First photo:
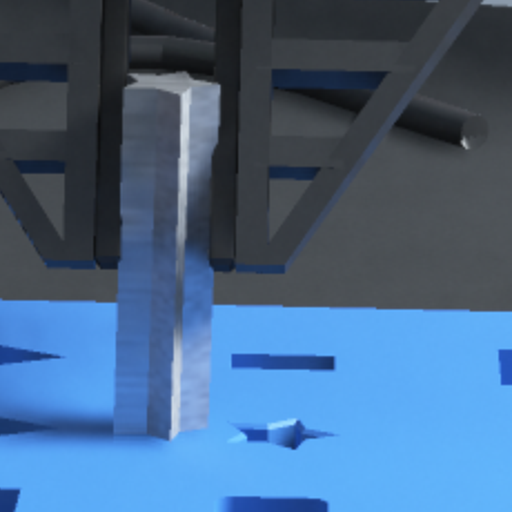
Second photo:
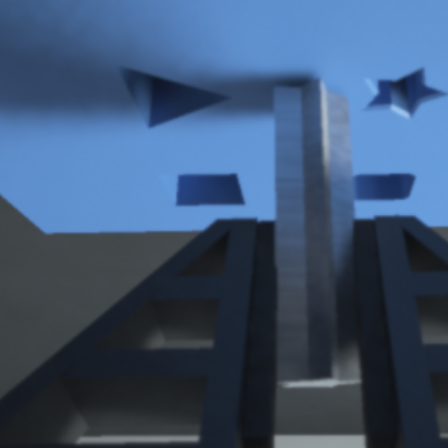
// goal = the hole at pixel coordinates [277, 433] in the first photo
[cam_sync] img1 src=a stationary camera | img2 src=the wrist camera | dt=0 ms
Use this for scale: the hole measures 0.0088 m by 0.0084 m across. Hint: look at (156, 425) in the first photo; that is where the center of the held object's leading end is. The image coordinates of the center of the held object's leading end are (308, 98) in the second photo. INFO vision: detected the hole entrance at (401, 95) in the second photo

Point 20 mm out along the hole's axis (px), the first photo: (282, 204)
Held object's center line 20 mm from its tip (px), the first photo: (163, 199)
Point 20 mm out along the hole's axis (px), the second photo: (416, 269)
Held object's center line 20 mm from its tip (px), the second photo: (313, 276)
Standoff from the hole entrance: 0.4 mm
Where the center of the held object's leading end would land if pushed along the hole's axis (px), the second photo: (308, 95)
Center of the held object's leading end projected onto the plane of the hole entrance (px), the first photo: (156, 429)
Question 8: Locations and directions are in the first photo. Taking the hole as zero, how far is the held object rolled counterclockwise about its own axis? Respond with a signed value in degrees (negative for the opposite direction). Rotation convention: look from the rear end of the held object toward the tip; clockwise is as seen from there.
0
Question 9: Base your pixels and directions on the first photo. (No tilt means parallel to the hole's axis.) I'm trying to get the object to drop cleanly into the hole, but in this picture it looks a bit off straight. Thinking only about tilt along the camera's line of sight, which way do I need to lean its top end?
Away from the camera
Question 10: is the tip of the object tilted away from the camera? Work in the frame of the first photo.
yes
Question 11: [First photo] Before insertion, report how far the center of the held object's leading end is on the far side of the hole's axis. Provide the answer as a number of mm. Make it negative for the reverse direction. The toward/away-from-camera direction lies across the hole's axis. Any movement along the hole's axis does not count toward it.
+0.5
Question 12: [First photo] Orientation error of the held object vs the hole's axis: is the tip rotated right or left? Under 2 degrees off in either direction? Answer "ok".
ok
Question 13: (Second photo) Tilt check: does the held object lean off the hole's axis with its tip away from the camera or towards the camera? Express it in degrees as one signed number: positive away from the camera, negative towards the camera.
-3
